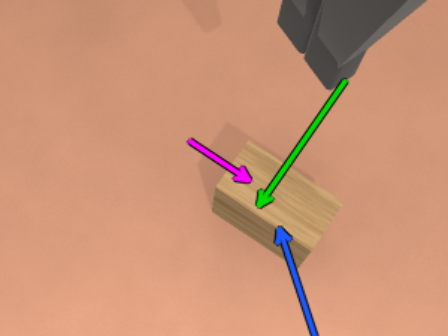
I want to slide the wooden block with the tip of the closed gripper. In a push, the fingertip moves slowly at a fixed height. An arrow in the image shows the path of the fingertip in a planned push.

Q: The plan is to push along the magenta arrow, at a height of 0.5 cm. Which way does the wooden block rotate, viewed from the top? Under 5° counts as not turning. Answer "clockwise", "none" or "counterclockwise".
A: clockwise

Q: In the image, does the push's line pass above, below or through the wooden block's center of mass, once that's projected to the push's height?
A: Above it

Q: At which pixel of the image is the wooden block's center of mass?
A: [274, 207]

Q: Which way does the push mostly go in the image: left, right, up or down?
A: right

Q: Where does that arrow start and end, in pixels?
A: From [190, 141] to [248, 180]
